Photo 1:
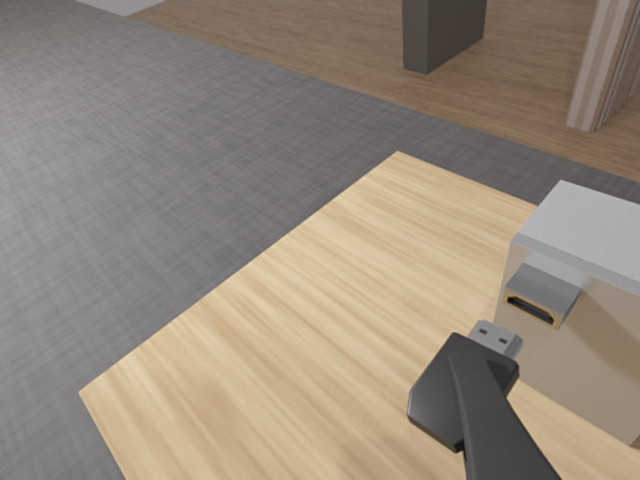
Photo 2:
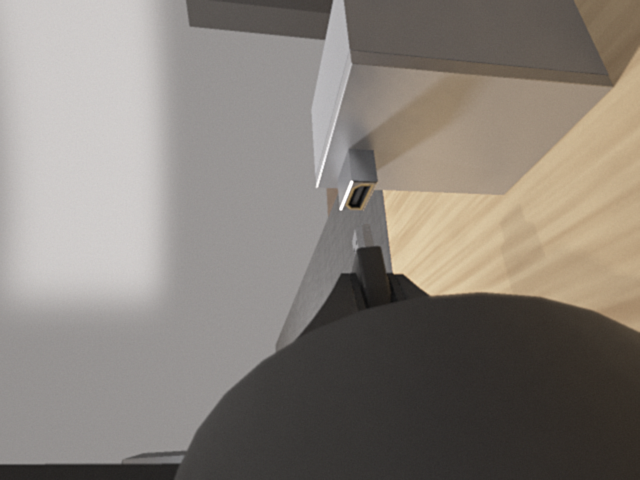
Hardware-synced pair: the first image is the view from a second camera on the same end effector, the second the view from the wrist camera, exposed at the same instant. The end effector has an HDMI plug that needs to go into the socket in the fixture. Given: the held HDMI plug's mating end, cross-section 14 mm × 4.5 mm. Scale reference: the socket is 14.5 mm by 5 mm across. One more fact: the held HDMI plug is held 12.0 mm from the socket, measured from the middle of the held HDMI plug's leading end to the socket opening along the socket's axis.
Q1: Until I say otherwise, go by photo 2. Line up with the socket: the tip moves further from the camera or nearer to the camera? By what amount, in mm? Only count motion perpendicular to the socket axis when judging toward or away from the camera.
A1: Nearer, 3 mm

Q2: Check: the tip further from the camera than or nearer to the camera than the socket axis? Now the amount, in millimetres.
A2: Further, 3 mm

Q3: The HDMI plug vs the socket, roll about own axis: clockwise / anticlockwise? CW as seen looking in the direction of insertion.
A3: Anticlockwise

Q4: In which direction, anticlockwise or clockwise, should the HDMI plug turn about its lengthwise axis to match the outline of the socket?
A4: Clockwise

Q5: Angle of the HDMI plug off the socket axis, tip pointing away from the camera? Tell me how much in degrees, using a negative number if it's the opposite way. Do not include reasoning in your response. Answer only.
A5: +0.1
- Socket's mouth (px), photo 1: [530, 308]
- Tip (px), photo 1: [500, 330]
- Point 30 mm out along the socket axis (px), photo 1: [479, 379]
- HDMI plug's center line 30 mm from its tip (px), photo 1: [446, 409]
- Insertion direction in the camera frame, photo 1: [0.68, -0.59, 0.44]
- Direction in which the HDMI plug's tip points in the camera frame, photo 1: [0.66, -0.64, 0.40]
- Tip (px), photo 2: [360, 234]
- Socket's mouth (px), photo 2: [358, 197]
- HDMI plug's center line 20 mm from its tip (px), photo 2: [371, 292]
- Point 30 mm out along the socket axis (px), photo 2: [367, 283]
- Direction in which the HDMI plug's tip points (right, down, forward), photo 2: [-0.12, -0.89, 0.44]
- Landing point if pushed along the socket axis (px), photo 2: [356, 202]
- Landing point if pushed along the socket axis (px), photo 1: [519, 304]

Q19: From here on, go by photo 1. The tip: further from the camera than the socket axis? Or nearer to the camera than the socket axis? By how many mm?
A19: Further, 1 mm
